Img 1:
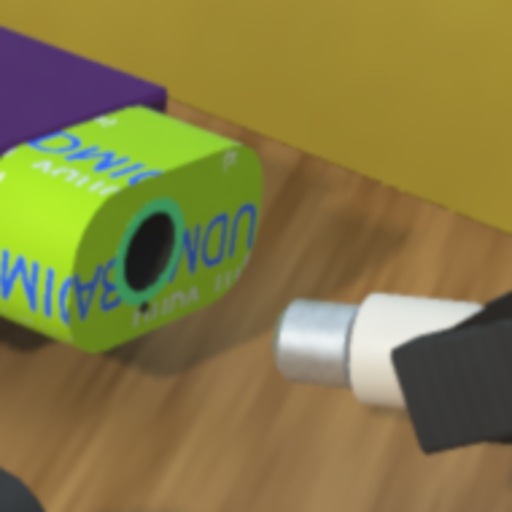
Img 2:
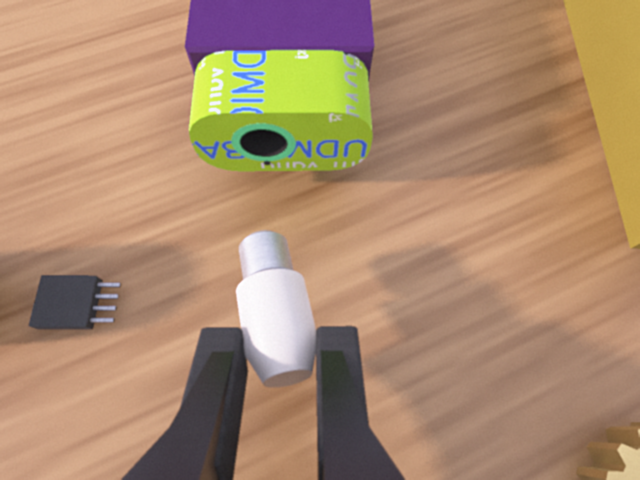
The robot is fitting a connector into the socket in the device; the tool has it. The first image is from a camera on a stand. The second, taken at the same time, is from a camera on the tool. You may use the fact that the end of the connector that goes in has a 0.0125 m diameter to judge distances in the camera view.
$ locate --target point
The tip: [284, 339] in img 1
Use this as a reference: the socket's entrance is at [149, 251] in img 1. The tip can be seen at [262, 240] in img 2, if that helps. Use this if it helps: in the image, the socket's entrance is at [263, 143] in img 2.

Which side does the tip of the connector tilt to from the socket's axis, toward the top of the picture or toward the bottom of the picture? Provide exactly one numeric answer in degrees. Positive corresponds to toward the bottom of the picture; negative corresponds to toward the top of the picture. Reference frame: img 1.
15
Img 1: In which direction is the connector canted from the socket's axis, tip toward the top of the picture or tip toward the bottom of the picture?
down
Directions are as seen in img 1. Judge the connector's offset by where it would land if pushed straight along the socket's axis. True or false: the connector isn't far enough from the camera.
False
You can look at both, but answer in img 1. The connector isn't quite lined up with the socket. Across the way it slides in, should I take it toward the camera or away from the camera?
toward
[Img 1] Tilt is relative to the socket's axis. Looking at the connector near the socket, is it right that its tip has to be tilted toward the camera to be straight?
No
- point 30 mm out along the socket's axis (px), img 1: [309, 316]
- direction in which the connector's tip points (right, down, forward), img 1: [-0.93, -0.11, 0.36]
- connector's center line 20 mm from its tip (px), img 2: [275, 309]
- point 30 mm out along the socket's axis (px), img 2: [260, 245]
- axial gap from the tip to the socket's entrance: 26.4 mm
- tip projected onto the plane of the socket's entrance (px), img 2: [264, 154]
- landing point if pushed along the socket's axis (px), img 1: [145, 282]
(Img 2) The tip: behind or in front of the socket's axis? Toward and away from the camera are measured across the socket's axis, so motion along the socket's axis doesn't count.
behind
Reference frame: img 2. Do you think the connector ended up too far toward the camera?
No
